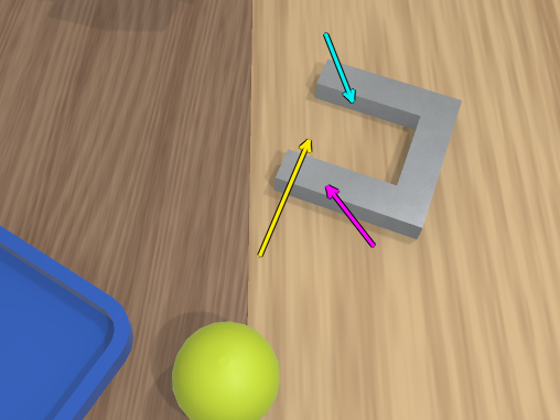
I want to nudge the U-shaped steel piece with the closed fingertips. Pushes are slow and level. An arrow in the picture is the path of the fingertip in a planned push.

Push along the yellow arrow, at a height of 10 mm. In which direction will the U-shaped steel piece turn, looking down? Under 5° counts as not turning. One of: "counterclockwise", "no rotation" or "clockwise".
clockwise
